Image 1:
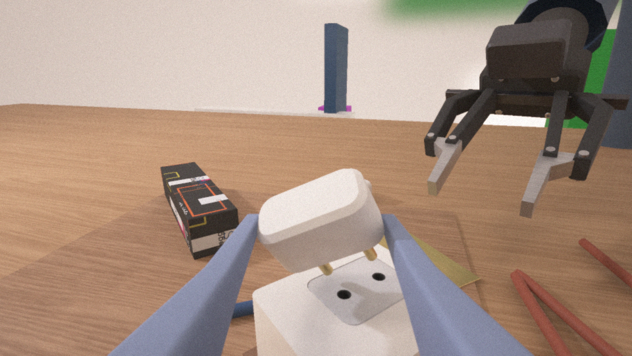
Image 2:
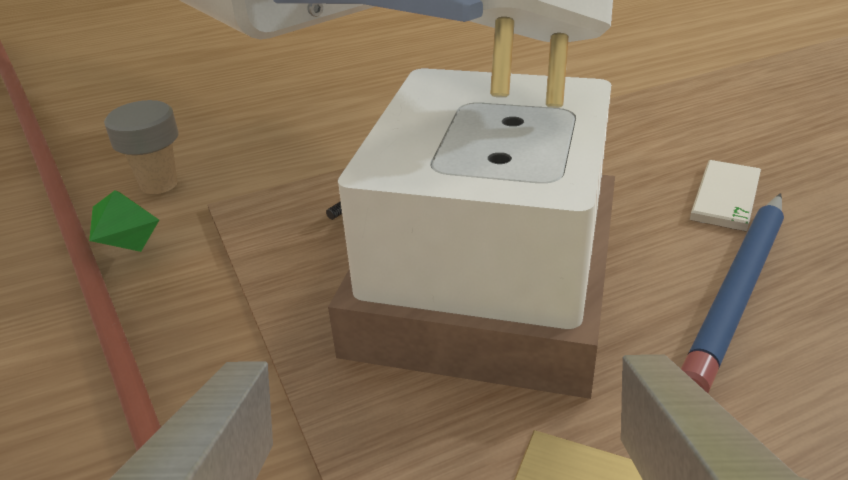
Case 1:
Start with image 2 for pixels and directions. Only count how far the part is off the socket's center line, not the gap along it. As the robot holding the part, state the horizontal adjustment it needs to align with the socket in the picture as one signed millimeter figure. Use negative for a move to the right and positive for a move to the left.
+4.8 mm
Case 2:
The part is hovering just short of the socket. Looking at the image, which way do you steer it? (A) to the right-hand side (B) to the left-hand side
B
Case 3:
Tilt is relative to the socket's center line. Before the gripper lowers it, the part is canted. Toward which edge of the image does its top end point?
Right
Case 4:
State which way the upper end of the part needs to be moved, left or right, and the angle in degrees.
Left, 2 degrees
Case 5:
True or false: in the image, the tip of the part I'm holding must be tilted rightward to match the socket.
True
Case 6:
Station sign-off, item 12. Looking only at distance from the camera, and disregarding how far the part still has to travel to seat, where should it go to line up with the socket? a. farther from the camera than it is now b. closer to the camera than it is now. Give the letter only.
b
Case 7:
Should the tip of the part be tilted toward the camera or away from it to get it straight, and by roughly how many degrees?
Away from the camera, 32°
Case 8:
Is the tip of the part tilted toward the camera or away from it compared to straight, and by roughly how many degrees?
Toward the camera, 32°
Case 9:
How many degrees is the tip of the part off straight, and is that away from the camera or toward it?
32°, toward the camera
